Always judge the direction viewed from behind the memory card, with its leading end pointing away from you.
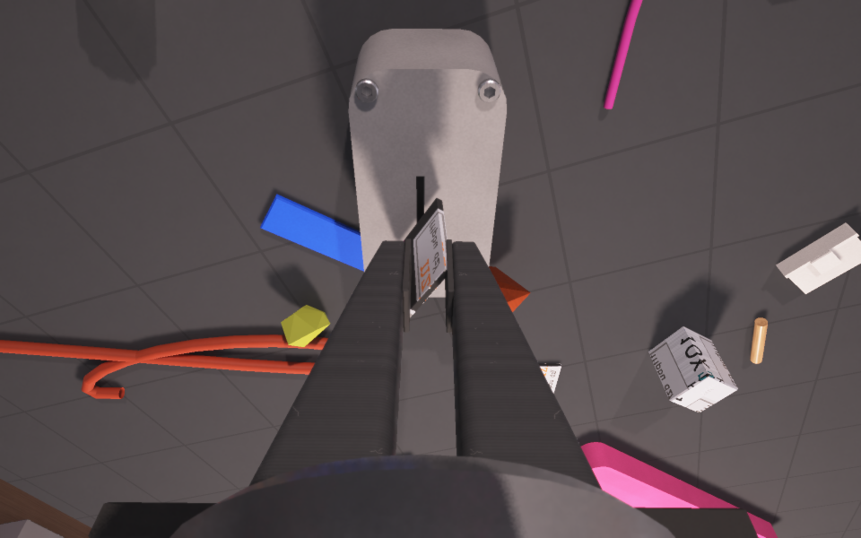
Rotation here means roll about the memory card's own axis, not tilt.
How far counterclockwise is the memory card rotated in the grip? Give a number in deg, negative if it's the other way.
-32
